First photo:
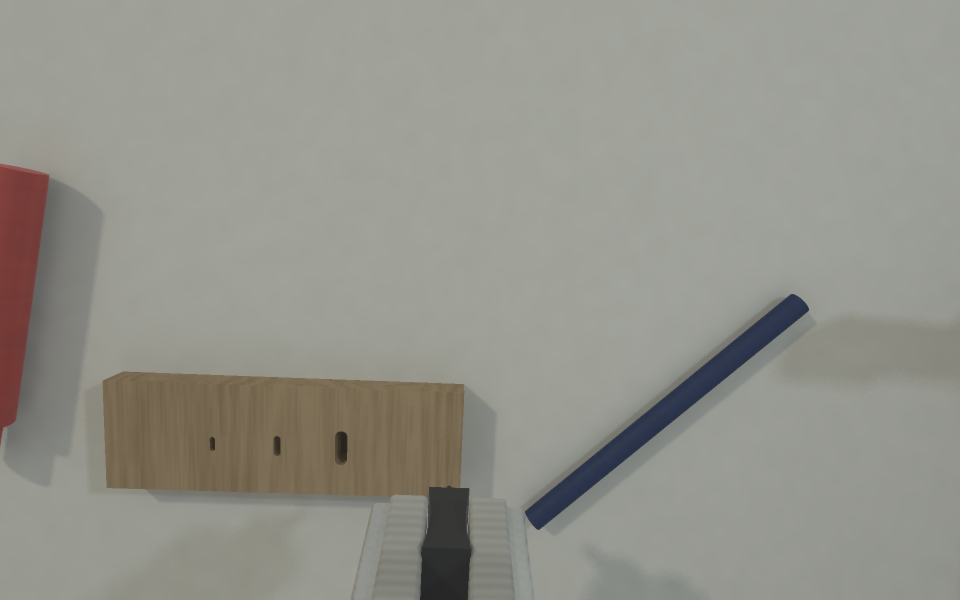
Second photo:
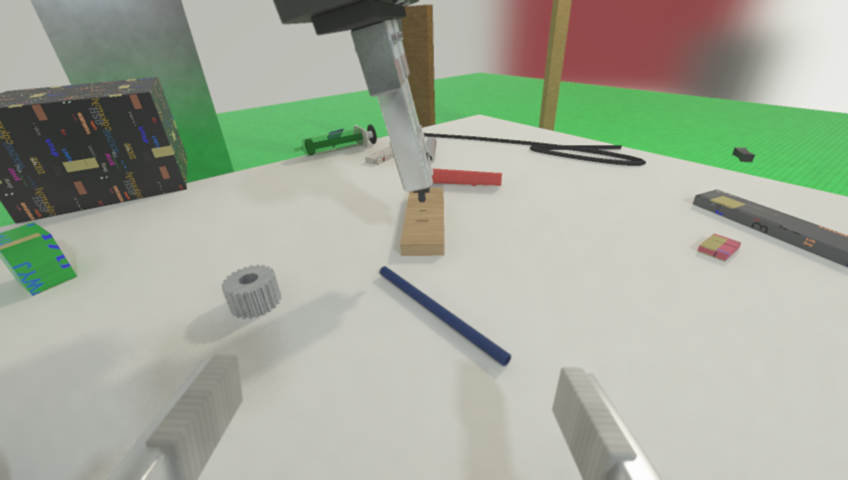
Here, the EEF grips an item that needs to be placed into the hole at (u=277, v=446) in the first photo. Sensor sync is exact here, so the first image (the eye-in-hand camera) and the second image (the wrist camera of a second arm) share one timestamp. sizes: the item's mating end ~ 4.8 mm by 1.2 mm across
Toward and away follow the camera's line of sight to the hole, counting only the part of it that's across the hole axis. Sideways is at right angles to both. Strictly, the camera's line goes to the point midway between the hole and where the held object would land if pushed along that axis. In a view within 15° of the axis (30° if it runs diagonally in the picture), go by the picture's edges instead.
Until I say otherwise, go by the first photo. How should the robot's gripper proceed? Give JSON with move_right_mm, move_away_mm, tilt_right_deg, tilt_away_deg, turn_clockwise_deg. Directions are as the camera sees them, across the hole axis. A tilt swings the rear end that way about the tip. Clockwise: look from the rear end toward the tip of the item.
{"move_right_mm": -41.3, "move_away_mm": 18.8, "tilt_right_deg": 0, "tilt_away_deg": 0, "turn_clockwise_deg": 0}
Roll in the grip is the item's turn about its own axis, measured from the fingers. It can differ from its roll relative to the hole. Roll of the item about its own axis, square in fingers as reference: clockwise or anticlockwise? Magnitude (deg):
0 degrees
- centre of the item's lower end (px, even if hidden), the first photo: [449, 492]
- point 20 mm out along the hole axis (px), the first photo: [249, 479]
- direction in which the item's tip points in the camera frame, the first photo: [-0.03, -0.13, 0.99]
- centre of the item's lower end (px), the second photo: [422, 202]
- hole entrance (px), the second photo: [422, 210]
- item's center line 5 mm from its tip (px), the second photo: [421, 194]
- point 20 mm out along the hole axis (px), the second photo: [421, 186]
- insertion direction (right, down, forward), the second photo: [0.04, 0.86, 0.50]
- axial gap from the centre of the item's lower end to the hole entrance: 28.6 mm
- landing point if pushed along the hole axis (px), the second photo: [423, 241]
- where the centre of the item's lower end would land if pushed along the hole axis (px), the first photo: [451, 443]
